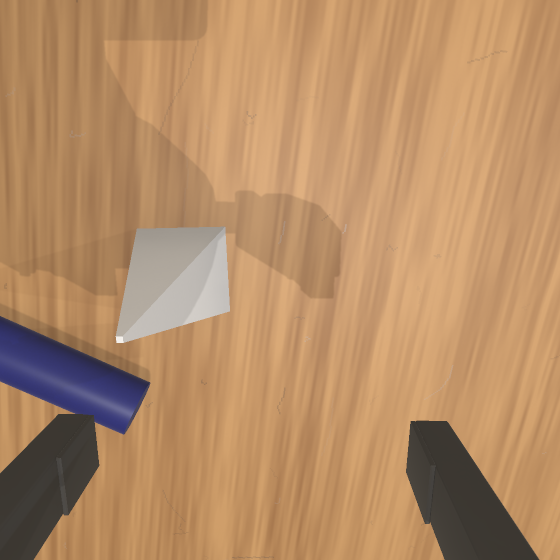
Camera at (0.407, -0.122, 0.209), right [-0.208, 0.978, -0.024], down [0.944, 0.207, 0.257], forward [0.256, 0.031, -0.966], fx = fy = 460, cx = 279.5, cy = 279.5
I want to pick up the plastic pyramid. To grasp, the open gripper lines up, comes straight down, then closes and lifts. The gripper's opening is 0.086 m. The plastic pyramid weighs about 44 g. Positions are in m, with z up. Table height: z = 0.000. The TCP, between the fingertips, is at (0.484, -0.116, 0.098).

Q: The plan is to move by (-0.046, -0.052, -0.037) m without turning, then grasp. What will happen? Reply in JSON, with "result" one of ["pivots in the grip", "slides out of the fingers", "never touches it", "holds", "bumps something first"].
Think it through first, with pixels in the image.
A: Open fingertips: (2, 223) and (264, 225)
Their height above the table: 0.060 m
Way in: clear.
Between the pads: nothing. They close 0.016 m to the side of it.
Answer: {"result": "never touches it"}

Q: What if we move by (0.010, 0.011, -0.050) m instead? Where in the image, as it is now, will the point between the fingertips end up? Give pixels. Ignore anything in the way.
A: (284, 393)

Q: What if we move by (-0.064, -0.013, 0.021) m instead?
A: (240, 215)

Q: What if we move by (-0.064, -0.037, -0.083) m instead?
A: (210, 171)

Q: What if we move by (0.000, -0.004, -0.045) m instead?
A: (252, 368)
